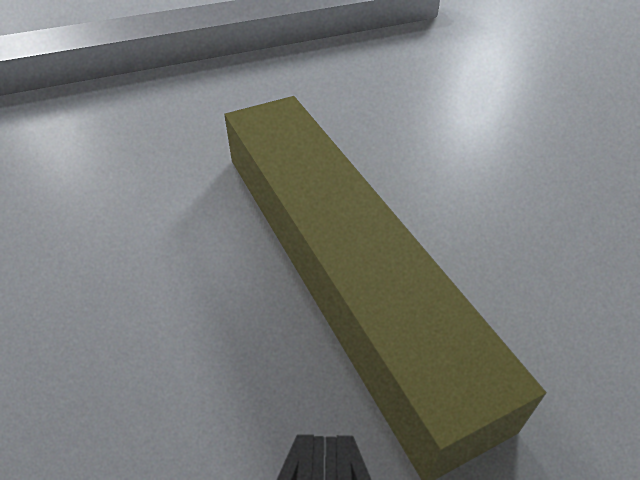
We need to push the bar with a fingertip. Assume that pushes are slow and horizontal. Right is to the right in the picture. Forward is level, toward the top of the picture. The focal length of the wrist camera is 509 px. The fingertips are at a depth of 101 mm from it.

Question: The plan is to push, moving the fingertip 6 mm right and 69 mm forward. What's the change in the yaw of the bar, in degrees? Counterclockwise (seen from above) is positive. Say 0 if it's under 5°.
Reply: 13
